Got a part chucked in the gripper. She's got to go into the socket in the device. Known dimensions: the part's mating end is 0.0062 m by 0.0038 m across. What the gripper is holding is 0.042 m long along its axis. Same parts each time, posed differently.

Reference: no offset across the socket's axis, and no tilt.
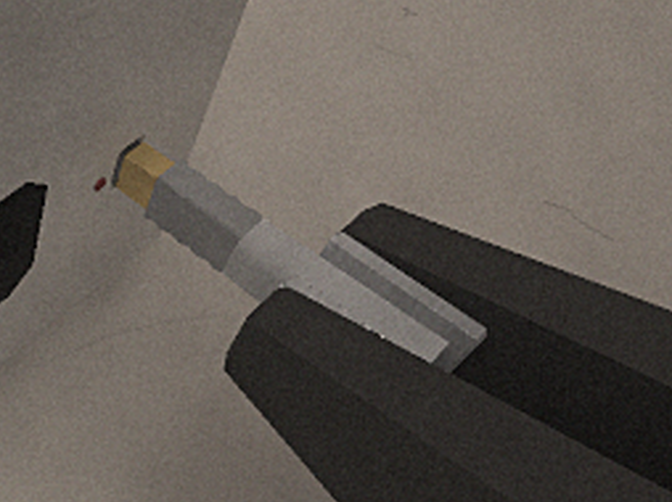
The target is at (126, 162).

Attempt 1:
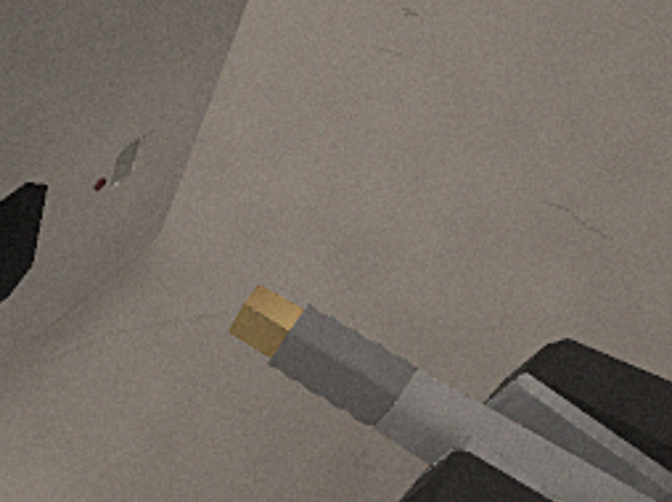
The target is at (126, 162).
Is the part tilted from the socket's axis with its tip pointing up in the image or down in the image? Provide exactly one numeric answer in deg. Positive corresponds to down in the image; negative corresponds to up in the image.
6
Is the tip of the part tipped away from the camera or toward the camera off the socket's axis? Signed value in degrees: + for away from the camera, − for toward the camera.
-5
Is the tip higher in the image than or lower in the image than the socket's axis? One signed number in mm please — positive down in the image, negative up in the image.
5.7

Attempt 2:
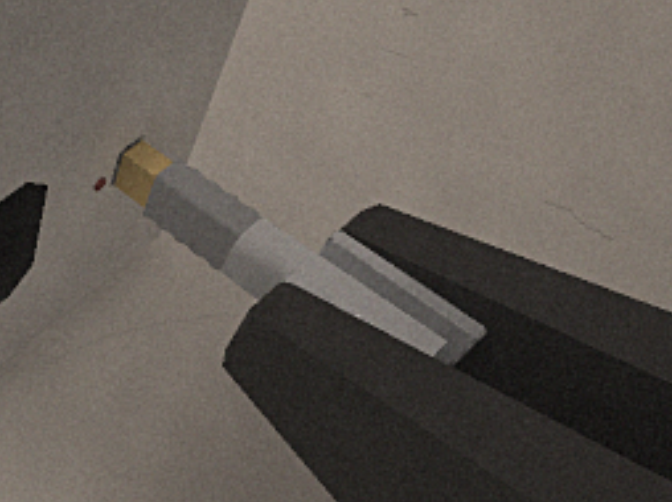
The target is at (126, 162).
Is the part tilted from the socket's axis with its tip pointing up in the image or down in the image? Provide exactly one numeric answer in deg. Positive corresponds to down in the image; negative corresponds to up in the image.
0
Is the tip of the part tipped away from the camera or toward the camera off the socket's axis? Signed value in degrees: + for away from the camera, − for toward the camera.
0
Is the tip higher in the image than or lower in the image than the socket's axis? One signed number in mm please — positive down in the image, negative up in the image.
0.0

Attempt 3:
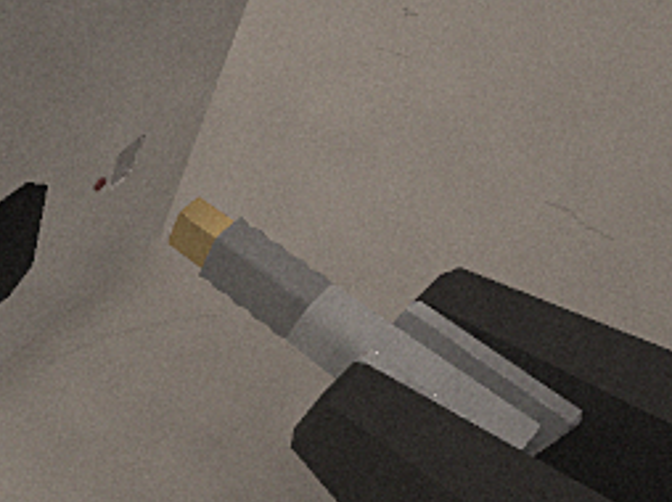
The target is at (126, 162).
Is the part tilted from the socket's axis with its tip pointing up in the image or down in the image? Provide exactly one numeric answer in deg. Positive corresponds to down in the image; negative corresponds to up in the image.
0
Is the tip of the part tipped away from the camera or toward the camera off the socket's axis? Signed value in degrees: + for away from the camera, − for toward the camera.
0
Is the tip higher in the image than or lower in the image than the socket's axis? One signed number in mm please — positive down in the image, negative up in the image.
1.6

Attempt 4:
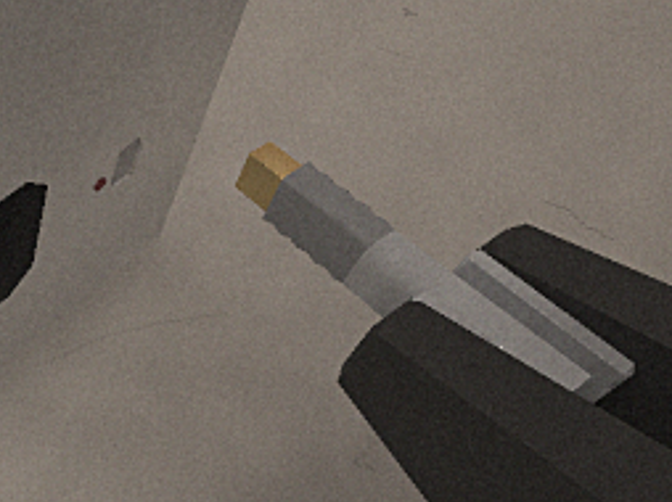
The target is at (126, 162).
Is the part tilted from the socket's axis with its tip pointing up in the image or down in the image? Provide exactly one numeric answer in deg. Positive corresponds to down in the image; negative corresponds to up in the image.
-5
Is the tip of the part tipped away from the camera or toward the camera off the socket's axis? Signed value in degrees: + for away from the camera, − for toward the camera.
5
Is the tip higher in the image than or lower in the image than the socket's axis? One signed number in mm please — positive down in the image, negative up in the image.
-8.7

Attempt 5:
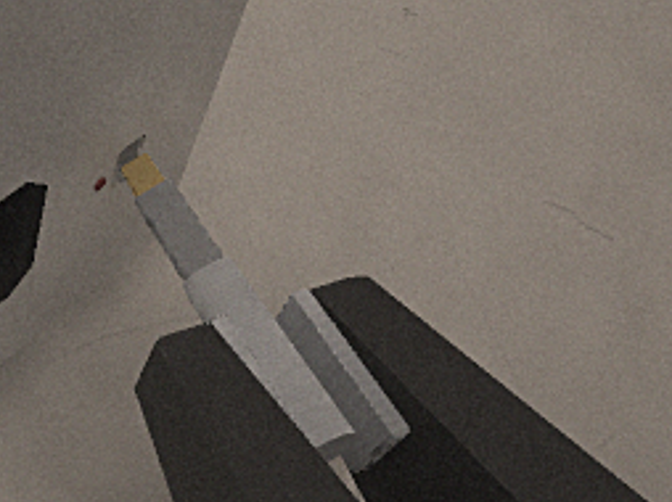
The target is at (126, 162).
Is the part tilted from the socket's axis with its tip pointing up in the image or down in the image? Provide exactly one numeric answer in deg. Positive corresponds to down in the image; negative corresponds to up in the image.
-17
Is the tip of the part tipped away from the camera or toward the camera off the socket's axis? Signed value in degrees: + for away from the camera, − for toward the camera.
14
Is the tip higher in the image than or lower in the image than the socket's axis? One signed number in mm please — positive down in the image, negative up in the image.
0.0

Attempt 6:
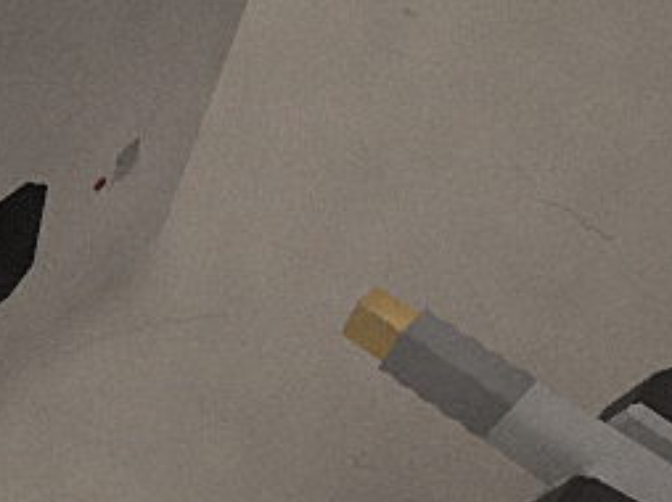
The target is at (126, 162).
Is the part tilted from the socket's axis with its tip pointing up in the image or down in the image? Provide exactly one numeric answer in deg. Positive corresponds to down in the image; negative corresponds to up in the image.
2
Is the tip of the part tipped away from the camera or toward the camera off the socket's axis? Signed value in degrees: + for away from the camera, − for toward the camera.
4
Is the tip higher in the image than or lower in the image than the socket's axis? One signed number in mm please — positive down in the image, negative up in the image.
-1.8

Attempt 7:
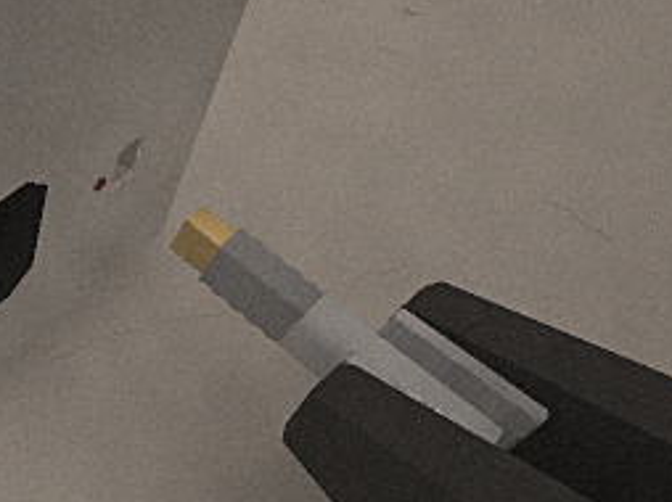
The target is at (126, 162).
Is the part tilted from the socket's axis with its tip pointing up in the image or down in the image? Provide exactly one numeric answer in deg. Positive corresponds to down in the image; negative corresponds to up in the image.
-3
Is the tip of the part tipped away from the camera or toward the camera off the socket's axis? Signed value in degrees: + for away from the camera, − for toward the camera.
-5
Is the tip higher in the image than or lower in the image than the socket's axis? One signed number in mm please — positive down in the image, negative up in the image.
2.2
